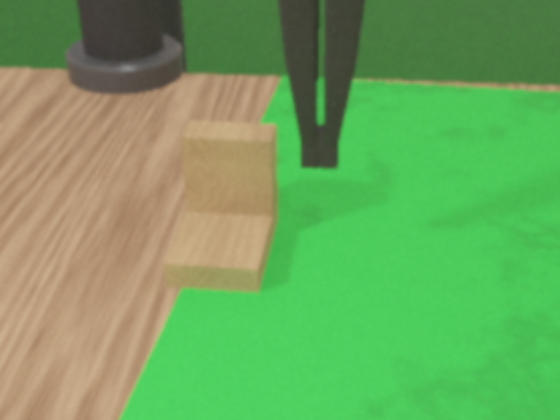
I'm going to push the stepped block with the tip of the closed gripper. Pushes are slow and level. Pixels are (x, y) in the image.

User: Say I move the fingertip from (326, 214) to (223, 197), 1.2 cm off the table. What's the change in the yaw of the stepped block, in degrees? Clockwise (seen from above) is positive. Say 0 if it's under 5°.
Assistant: -47
